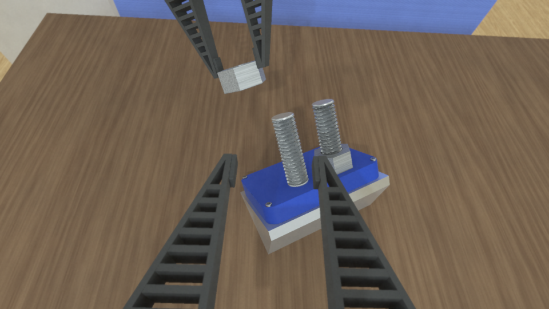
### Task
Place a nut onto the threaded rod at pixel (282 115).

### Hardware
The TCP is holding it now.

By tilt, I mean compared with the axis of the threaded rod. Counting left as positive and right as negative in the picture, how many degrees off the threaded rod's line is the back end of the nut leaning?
2°
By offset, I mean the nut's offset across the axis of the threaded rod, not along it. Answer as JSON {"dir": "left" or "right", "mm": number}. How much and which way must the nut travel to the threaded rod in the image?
{"dir": "right", "mm": 23.1}
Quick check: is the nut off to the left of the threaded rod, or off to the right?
It's off to the left.
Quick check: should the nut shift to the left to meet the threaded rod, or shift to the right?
It should shift to the right.
